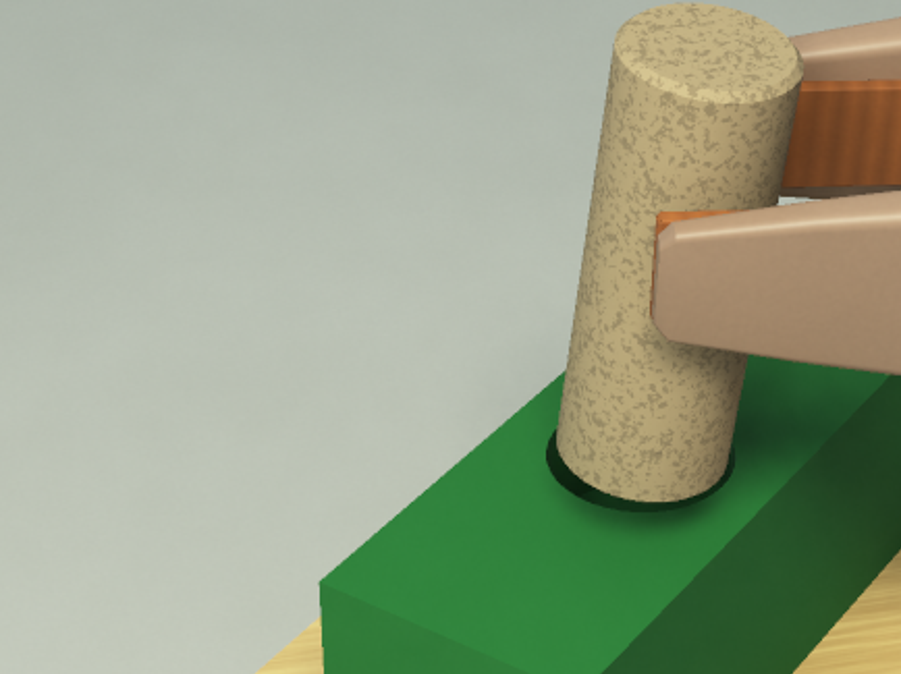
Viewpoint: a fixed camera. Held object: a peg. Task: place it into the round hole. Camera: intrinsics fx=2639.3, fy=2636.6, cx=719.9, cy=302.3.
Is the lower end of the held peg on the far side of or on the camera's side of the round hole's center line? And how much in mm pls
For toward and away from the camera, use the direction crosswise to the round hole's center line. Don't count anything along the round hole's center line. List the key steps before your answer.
Tip at (641, 452), round hole at (640, 454)
Gap along the axis ≈ 8.8 mm
Pushed straight in, it lands at (639, 510)
Its miss has a component of 56.4 px towards the camera
Scale that way ≈ 4.85 px/mm
Offset = 56.4 / 4.85 = 11.6 mm
Answer: Camera's side, 11.6 mm
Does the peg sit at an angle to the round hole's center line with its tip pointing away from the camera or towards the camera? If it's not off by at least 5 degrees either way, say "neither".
neither
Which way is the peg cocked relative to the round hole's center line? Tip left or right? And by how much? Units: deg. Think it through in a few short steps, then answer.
Tip at (641, 452)
50 mm back along its center line: (702, 96)
If it were straight, that would be at (653, 86)
The difference has a component of 49.0 px right
At about 9.11 px/mm, that's 49.0 / 9.11 = 5.4 mm
Its upper end leans asin(5.4 / 50) = 6° that way, so its tip points left
Answer: Left, 6 degrees
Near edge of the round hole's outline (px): (639, 512)
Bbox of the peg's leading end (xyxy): [563, 404, 718, 502]
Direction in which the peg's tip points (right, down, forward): [-0.15, 0.81, 0.56]
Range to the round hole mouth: 33.3 cm
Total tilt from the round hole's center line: 6 degrees
